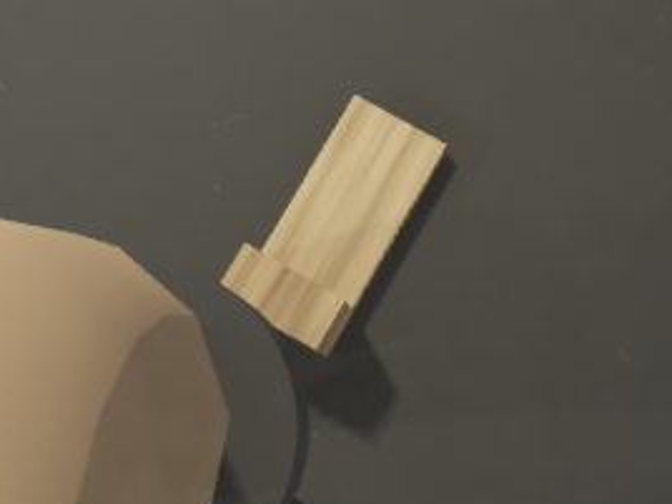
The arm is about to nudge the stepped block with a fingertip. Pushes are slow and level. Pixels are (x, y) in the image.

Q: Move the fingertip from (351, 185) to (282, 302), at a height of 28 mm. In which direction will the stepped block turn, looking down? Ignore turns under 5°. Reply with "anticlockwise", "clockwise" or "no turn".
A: no turn
